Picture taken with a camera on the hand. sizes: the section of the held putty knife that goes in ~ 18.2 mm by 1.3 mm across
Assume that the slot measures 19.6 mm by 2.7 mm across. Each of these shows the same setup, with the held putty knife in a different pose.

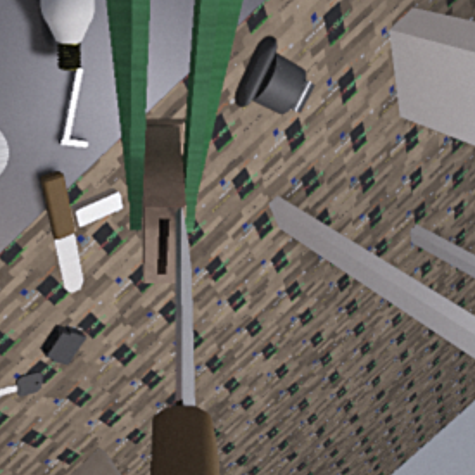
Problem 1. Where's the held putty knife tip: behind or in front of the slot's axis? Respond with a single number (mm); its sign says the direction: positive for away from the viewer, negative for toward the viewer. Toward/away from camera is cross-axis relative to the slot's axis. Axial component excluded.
-8.8
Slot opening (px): [163, 248]
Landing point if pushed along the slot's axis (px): [183, 220]
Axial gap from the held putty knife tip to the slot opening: 0.7 mm

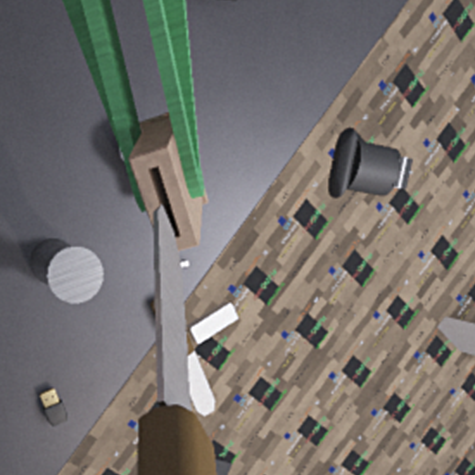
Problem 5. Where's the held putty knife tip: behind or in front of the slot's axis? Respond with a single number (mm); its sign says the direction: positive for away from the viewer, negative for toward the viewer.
2.1
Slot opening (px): [164, 203]
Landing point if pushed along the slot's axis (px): [168, 212]
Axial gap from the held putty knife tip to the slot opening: 4.7 mm

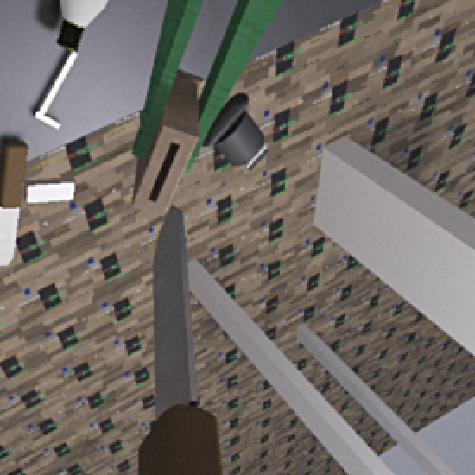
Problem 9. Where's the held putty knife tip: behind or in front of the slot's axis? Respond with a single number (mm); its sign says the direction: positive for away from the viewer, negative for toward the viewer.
-2.0
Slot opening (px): [163, 173]
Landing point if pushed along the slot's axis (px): [168, 167]
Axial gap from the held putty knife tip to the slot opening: 26.5 mm

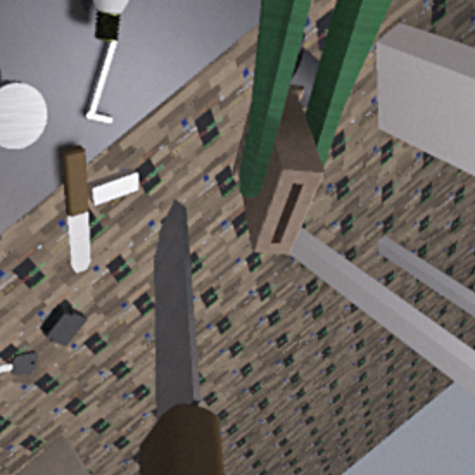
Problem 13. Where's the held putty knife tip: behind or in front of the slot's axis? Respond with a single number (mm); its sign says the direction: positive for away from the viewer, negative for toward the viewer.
-11.2
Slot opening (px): [286, 215]
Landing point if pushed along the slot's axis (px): [167, 203]
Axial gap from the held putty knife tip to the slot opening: 4.3 mm

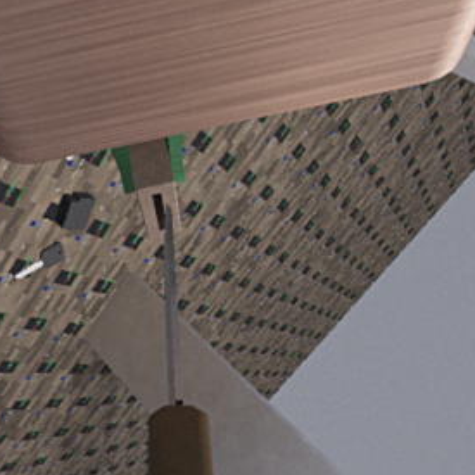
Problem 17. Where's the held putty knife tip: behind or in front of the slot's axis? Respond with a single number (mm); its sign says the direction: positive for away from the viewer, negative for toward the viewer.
-15.4
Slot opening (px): [160, 212]
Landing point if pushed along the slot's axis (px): [158, 180]
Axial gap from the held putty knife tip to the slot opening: 11.8 mm
